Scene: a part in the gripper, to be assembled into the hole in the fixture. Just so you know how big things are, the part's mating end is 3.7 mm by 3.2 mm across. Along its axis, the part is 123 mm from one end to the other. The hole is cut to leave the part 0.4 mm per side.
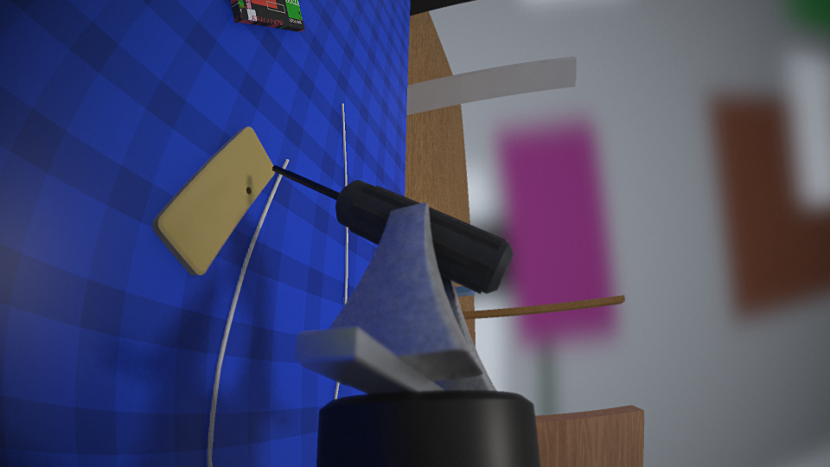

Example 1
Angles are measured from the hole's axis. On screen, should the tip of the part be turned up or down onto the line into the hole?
down
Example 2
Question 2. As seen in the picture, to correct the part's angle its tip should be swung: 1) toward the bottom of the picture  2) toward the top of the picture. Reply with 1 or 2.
1
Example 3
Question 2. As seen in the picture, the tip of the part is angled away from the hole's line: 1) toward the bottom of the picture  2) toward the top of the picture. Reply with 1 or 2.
2
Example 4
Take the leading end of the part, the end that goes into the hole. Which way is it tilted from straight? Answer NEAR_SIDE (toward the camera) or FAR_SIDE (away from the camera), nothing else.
FAR_SIDE
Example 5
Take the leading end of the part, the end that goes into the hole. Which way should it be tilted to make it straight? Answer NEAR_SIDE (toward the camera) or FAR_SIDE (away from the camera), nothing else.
NEAR_SIDE
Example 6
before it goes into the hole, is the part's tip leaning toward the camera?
no
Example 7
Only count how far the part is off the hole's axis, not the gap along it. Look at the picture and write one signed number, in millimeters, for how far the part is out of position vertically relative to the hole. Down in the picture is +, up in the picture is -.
-8 mm
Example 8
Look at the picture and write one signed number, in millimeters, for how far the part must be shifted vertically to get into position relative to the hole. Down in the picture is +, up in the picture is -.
+8 mm
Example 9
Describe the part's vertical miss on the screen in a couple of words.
Too far up
